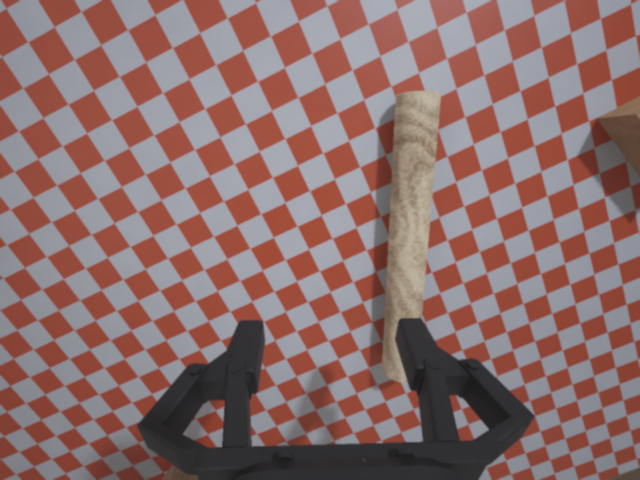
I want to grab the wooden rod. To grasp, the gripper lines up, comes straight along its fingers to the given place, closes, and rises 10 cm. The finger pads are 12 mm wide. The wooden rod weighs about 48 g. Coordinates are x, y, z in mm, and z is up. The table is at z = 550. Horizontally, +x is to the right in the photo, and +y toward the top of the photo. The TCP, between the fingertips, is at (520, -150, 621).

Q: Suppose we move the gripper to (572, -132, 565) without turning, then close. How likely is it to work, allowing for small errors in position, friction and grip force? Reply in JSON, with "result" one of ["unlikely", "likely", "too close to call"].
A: {"result": "likely"}
